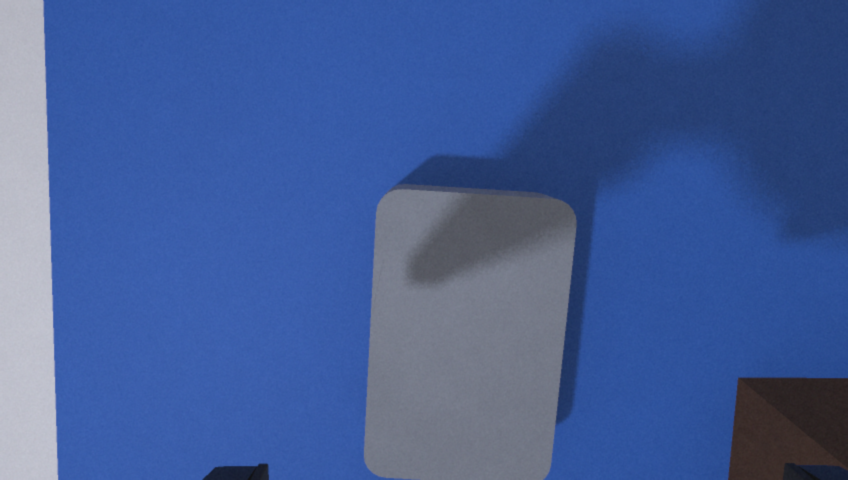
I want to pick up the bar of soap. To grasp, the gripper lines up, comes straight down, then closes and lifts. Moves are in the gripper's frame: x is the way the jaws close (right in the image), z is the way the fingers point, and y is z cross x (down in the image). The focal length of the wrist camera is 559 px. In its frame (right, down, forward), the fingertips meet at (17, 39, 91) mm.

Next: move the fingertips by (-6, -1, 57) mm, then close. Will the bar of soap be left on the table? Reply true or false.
true

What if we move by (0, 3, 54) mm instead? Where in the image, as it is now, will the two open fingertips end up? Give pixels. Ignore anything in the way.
(326, 370) and (648, 370)
